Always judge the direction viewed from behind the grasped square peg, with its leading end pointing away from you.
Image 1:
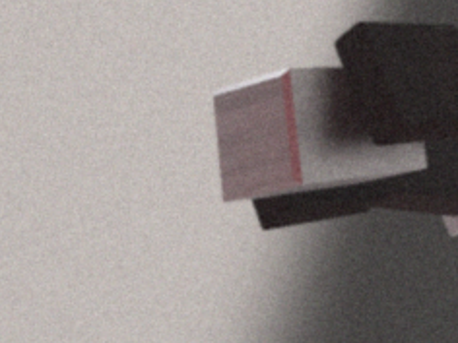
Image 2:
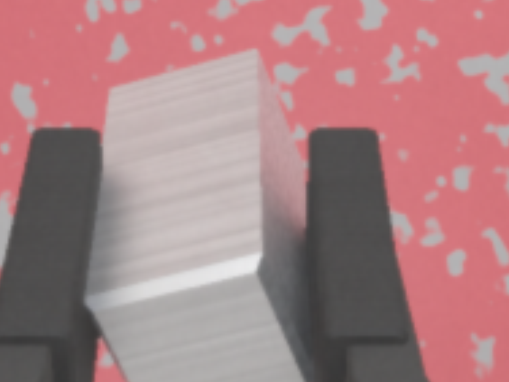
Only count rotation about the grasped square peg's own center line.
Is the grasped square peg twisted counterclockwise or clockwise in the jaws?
counterclockwise
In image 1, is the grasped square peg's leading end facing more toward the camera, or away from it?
toward
